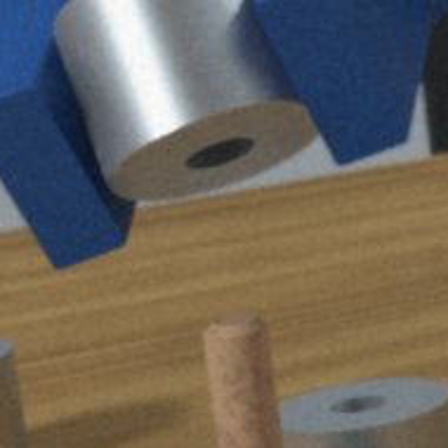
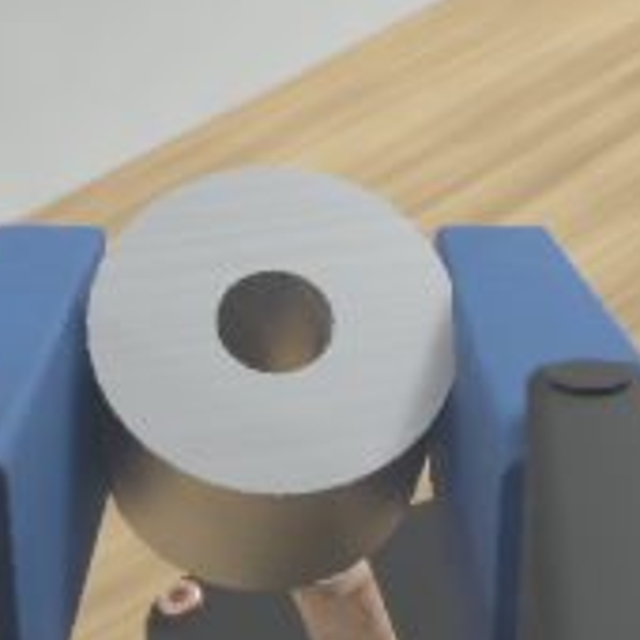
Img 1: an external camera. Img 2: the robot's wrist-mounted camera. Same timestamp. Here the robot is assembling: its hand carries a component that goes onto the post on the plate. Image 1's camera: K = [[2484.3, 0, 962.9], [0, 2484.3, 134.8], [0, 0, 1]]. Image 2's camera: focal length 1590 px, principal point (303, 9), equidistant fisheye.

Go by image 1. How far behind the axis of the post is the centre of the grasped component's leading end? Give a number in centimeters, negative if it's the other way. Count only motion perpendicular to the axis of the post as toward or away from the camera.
0.3
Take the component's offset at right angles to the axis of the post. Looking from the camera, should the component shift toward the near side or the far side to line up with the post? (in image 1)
Near side
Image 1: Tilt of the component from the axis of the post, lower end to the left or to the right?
Right
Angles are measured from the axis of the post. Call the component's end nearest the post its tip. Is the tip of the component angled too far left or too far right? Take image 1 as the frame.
Too far right
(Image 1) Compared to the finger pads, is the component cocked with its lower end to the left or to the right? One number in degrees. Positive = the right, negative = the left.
4
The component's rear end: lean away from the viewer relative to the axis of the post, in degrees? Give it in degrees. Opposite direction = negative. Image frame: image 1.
28
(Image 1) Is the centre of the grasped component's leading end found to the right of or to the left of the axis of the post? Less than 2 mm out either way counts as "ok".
ok
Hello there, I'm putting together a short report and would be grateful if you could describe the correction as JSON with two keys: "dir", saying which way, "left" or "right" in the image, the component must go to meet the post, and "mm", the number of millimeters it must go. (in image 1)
{"dir": "left", "mm": 1}
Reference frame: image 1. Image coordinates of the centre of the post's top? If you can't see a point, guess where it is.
(233, 320)
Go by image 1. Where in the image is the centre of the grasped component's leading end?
(220, 153)
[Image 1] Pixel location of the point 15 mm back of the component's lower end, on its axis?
(178, 39)
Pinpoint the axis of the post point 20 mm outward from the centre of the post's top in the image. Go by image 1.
(210, 151)
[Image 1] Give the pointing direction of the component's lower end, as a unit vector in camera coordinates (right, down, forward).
[0.40, 0.89, -0.22]
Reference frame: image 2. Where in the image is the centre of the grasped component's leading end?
(261, 440)
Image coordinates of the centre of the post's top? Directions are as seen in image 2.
(323, 562)
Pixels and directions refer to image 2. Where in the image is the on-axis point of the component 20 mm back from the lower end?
(274, 322)
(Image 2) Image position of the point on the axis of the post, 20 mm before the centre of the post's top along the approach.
(261, 402)
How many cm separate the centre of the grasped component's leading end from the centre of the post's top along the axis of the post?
1.9 cm
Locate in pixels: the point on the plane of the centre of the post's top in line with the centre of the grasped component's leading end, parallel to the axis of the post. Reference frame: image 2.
(322, 592)
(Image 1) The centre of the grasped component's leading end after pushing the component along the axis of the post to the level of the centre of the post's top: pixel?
(242, 312)
